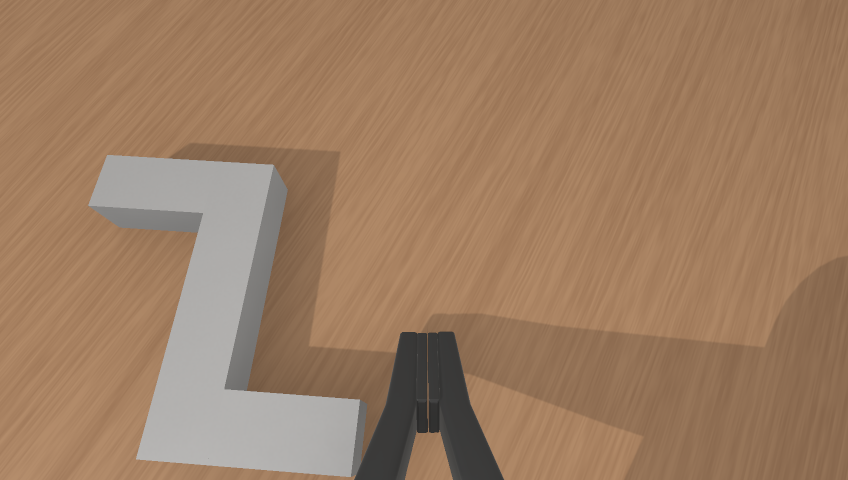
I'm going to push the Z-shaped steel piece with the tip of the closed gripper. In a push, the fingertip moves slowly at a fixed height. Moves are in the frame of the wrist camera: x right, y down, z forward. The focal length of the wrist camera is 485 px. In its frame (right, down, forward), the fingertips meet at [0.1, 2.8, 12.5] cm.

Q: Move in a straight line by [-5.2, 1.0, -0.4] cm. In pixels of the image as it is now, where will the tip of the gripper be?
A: [219, 389]

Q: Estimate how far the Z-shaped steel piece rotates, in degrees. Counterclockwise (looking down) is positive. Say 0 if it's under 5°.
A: -35
